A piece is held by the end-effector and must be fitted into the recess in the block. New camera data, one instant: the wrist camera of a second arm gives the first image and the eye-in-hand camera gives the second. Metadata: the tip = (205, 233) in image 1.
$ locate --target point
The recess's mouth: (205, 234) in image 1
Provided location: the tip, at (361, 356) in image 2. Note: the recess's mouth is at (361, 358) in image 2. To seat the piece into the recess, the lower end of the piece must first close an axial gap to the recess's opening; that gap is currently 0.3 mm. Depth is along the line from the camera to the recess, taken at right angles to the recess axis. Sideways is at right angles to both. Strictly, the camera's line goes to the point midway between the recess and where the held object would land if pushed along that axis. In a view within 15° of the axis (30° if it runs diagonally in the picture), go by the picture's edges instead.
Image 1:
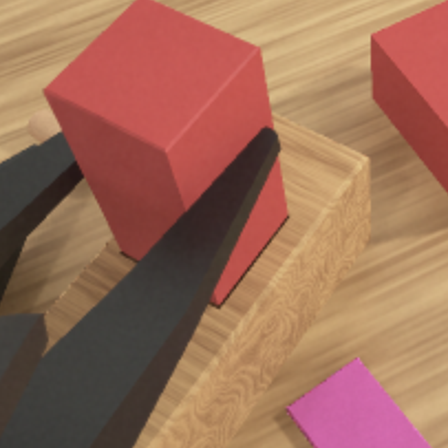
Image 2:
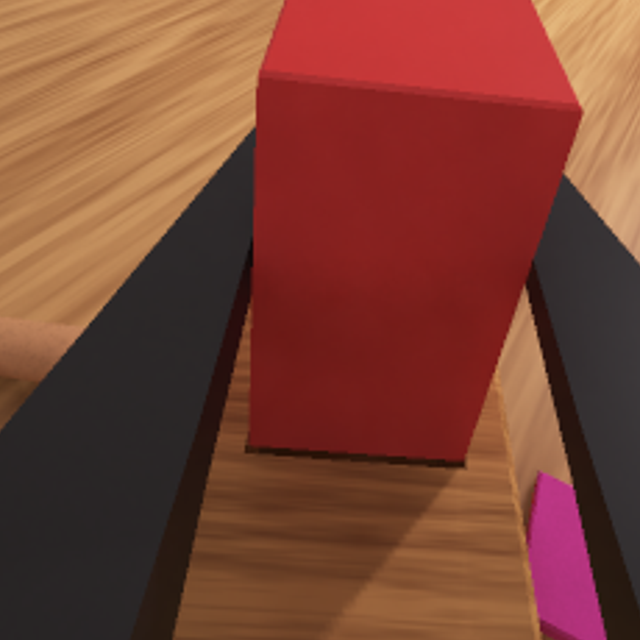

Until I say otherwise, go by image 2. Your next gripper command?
It's lined up and straight, so push it straight in.

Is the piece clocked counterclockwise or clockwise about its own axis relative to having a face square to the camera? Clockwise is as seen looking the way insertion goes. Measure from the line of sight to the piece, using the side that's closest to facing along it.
Counterclockwise
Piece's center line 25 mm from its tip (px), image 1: (189, 181)
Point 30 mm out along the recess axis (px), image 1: (185, 172)
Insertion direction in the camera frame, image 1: [0.02, 0.54, 0.84]
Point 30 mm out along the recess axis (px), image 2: (382, 238)
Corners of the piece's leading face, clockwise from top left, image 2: (284, 275), (444, 289), (459, 459), (252, 444)
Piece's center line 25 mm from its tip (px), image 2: (377, 258)
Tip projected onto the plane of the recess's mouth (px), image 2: (361, 357)
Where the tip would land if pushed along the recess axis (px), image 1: (206, 233)
